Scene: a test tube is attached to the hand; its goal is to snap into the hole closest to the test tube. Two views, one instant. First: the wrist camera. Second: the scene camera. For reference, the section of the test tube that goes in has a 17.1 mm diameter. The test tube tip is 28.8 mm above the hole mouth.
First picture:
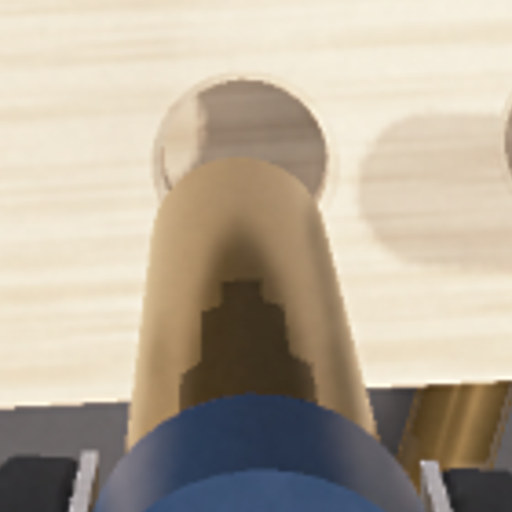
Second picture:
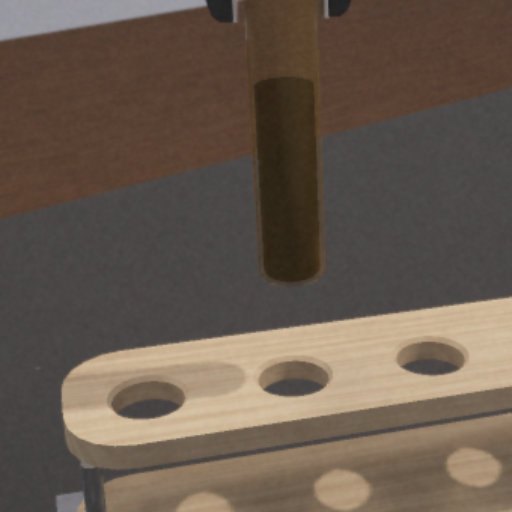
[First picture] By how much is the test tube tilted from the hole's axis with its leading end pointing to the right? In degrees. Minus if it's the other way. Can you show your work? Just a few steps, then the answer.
Leading end at [238, 243]
50 mm back along its center line: [249, 410]
If it were straight, that would be at [239, 406]
The difference has a component of 9.4 px to the right
At about 13.9 px/mm, that's 9.4 / 13.9 = 0.7 mm
Its back end leans asin(0.7 / 50) = 1° that way, so its leading end points to the left
=> -1

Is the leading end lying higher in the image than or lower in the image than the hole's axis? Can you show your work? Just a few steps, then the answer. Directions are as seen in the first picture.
Leading end at [238, 243], hole at [245, 164]
Gap along the axis ≈ 28.8 mm
Pushed straight in, it lands at [238, 182]
Its miss has a component of 17.4 px toward the bottom of the picture
Scale that way ≈ 9.03 px/mm
Offset = 17.4 / 9.03 = 1.9 mm
=> lower
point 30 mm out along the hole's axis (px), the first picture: [247, 226]
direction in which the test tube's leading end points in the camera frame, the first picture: [0.03, 0.01, 1.00]
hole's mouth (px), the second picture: [293, 375]
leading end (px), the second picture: [292, 273]
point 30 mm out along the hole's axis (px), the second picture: [290, 272]
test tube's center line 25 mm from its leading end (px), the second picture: [288, 182]
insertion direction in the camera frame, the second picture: [0.01, 0.93, 0.36]
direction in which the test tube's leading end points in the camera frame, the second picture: [0.03, 0.93, 0.36]
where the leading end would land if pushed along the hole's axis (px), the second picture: [295, 371]

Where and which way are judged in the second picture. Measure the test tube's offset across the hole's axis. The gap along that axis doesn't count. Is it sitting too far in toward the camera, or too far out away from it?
Too far out away from it

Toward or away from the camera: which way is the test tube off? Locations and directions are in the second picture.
Away from the camera
